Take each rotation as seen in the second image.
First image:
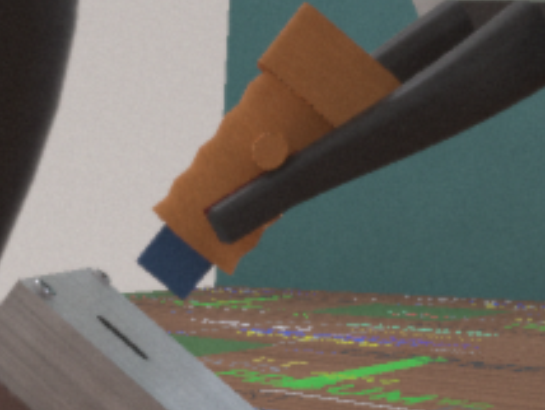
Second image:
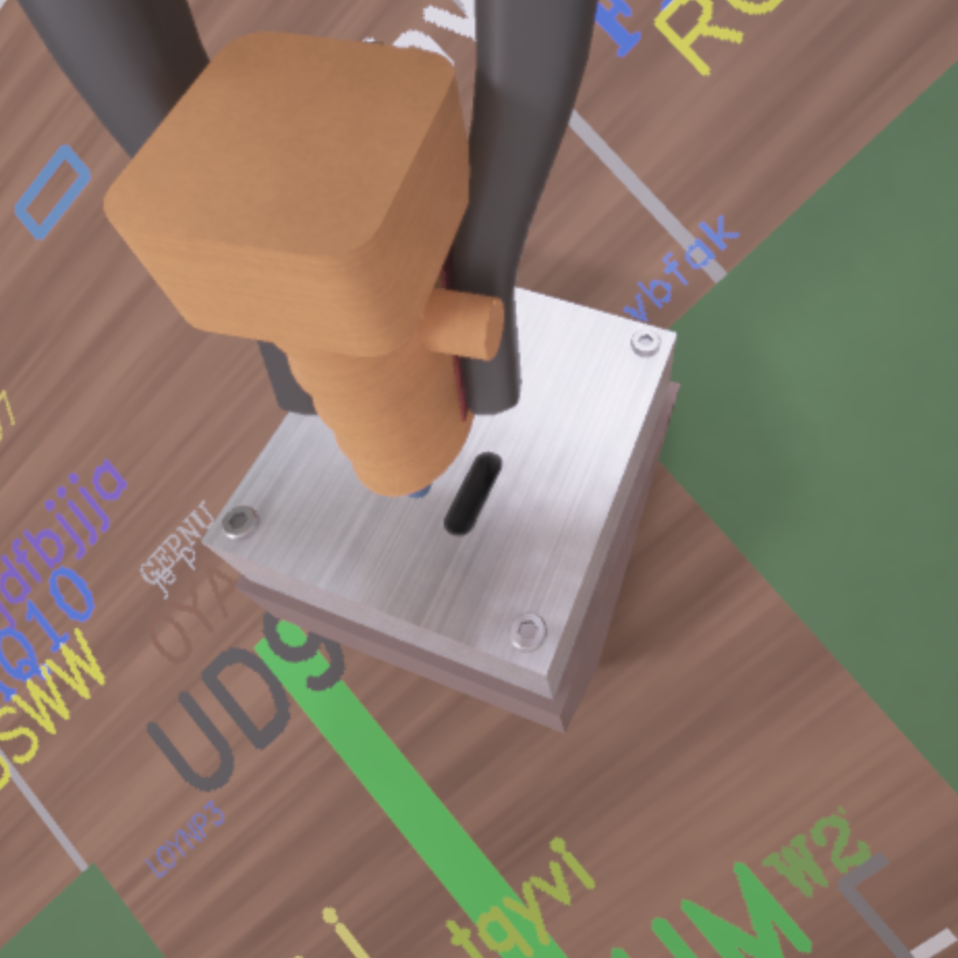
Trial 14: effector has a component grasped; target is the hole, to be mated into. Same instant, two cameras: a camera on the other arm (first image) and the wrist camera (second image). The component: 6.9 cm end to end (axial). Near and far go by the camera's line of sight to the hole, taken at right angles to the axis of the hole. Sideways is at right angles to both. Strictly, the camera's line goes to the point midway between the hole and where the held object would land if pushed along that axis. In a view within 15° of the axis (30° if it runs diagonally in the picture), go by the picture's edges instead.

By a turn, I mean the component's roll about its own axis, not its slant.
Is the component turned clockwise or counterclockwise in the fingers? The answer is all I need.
Clockwise
